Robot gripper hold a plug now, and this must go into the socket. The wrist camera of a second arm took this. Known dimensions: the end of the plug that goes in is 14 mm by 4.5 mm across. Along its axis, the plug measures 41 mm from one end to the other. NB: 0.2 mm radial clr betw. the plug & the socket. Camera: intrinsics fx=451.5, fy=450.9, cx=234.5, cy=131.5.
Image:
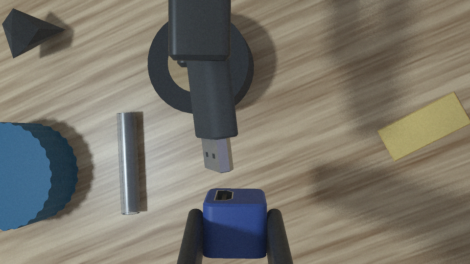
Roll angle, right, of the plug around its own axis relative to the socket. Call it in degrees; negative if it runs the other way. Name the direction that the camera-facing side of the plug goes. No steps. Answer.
22

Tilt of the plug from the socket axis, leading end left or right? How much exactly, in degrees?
Right, 7°

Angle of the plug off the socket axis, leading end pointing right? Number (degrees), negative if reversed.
7

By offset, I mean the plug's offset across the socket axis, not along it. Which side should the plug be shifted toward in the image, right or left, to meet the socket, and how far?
Right, 1 mm

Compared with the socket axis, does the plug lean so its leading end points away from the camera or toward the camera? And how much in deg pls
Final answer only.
Toward, 1°

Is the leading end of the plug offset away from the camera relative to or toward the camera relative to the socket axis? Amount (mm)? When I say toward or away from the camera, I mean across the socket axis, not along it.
Toward, 18 mm

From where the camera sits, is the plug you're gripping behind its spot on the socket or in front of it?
In front
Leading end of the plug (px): [219, 169]
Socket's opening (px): [224, 195]
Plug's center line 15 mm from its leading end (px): [213, 115]
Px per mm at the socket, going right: 3.2
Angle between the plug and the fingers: 7°
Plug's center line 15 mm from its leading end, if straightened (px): [220, 114]
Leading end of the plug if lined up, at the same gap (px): [224, 160]
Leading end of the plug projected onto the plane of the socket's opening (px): [219, 209]
